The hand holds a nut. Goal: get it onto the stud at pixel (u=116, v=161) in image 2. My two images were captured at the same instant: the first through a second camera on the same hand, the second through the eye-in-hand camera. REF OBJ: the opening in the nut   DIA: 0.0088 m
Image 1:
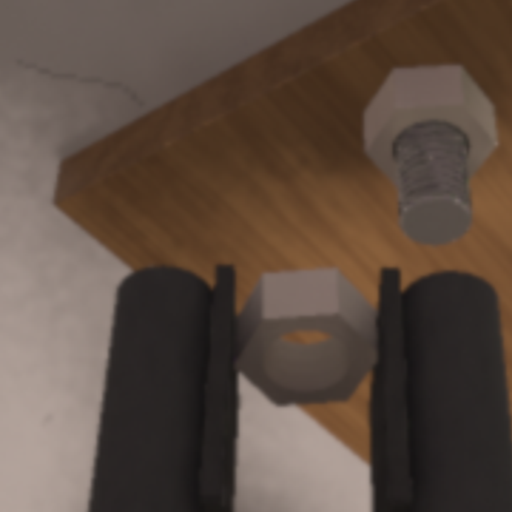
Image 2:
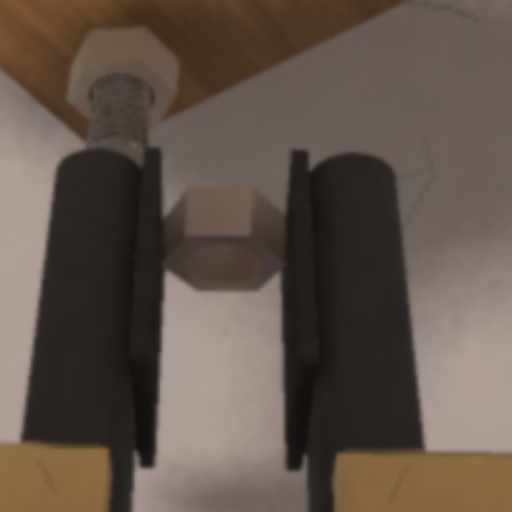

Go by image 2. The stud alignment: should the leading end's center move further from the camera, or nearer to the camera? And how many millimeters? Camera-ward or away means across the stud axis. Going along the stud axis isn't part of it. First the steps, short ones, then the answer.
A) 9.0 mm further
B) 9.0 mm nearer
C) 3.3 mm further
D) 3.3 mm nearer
Image 2: leading end at (225, 214), stud at (116, 161)
Image 1: leading end at (305, 314), stud at (436, 222)
Let g be the gap along the axis, d the offset away from image 2's camera, and s the offset to the right in image 2
s ≈ 13.7 mm
In image 2 it looks 5.2 mm out along the axis: 0.75 g + 0.66 d - 0.04 s = 5.2
In image 1 it looks 8.4 mm out along the axis: 0.74 g - 0.67 d - 0.12 s = 8.4
Solving: g = 10.6 mm, d = -3.3 mm
Answer: C

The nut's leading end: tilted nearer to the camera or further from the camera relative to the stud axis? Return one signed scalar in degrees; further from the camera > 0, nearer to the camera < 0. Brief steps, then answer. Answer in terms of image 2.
If it were straight, the nut would be seen about 51° from end-on
It's seen about 58° from end-on
Its rear end leans 58 - 51 = 7° further from the camera, so its leading end points nearer to the camera
Answer: -7

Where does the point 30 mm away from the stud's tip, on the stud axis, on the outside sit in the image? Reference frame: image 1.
(452, 460)

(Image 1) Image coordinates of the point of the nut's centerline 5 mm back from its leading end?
(306, 348)

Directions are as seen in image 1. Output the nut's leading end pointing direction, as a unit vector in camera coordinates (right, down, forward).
[-0.01, -0.68, 0.73]

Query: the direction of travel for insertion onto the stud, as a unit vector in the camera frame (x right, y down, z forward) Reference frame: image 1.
[0.02, -0.76, 0.65]

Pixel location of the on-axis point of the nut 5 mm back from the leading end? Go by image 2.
(223, 251)

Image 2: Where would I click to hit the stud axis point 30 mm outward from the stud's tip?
(98, 364)

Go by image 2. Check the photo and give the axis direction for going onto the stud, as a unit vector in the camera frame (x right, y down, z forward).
[0.02, -0.75, 0.66]

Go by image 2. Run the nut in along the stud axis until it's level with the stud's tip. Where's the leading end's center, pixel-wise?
(225, 148)

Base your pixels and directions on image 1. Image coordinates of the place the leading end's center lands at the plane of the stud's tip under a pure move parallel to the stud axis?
(306, 237)
